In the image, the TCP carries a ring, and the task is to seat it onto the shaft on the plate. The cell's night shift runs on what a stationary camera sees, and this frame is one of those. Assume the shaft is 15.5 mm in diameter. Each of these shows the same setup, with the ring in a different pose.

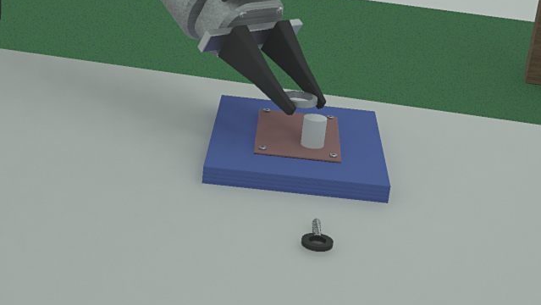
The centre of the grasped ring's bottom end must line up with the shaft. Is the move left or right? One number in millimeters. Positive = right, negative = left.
12.5
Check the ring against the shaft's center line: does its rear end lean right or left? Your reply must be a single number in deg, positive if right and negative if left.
0
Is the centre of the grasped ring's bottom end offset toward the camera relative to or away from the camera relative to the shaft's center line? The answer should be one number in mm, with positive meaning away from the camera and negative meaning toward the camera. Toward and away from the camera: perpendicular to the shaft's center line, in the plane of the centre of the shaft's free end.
8.6
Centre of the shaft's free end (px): (315,117)
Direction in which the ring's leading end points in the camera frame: [-0.10, 0.93, 0.36]

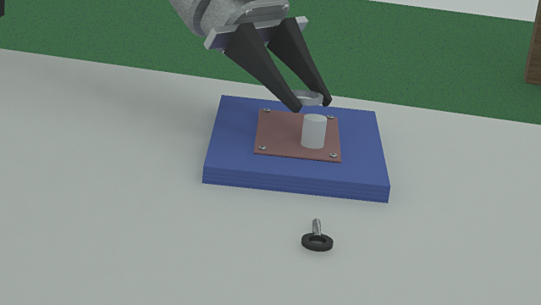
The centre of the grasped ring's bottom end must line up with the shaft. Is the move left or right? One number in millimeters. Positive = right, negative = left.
8.9
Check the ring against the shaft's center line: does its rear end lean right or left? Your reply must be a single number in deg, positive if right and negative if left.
-1
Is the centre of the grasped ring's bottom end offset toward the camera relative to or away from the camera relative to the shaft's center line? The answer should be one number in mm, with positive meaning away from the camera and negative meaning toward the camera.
8.4
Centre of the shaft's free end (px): (315,117)
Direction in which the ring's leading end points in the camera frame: [-0.09, 0.94, 0.33]

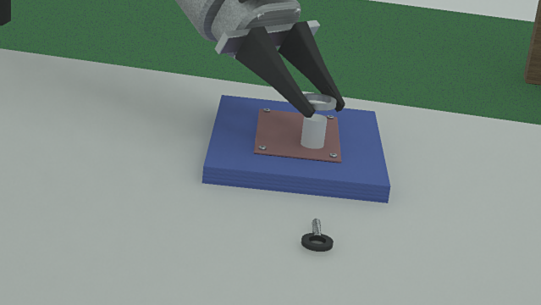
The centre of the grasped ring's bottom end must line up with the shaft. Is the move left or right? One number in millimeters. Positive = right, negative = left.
0.0
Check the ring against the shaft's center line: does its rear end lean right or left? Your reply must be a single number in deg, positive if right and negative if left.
0
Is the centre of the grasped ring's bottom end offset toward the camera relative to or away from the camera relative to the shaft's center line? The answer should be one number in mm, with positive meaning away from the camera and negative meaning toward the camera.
0.0
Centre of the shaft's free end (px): (315,117)
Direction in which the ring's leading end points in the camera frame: [-0.10, 0.93, 0.36]

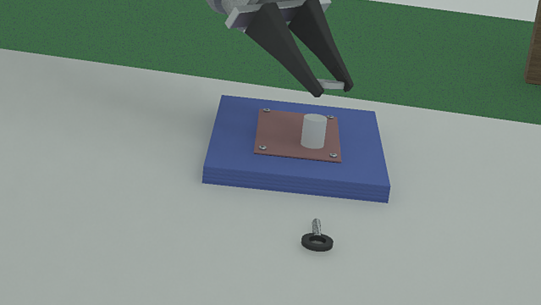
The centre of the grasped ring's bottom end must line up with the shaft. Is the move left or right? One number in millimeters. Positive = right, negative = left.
-3.6
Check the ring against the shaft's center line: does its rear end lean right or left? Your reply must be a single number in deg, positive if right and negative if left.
-2
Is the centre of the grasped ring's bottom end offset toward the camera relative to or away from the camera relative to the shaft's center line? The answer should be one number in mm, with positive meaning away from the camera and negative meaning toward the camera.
0.0
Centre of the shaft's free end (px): (315,117)
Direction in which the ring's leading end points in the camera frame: [-0.09, 0.98, 0.17]

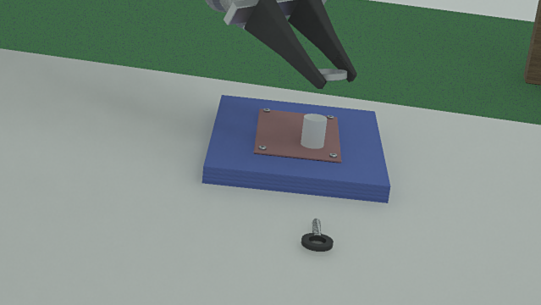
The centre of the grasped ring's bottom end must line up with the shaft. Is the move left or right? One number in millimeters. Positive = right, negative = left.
-4.8
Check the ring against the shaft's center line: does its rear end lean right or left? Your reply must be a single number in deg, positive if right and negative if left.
-7
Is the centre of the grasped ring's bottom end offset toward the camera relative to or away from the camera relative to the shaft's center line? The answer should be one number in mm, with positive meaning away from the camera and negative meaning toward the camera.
-4.0
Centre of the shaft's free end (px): (315,117)
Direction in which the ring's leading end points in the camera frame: [0.01, 0.97, 0.24]

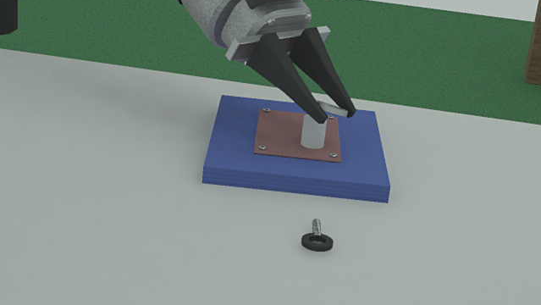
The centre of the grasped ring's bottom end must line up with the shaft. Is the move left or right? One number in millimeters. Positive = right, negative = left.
-7.8
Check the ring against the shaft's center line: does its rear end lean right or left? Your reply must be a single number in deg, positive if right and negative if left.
12
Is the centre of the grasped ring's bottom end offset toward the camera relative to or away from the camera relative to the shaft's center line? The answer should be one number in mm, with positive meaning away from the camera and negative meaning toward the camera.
-5.1
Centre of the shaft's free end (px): (315,117)
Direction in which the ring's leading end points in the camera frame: [-0.32, 0.94, 0.14]

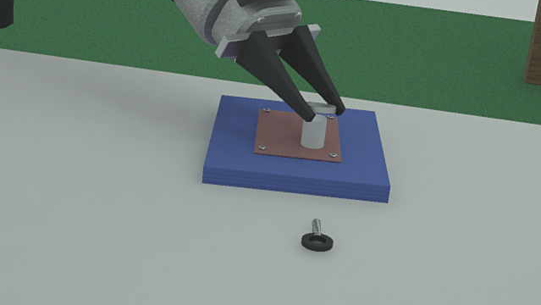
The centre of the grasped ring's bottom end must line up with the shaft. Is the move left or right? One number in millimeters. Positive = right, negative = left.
-0.2
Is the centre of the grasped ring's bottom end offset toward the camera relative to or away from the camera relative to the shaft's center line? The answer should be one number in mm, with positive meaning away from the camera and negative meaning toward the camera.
-2.5
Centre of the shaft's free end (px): (315,117)
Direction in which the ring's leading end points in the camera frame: [-0.11, 0.98, 0.18]

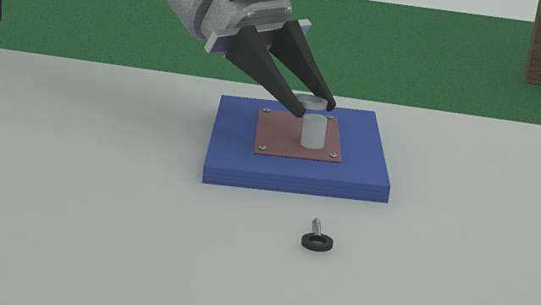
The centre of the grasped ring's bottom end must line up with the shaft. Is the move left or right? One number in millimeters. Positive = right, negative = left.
6.2
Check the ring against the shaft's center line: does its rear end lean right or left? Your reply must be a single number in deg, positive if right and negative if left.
3
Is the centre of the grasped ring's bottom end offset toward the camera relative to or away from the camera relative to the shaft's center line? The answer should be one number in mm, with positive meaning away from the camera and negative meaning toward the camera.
-9.3
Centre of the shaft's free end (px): (315,117)
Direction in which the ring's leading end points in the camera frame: [-0.16, 0.94, 0.30]
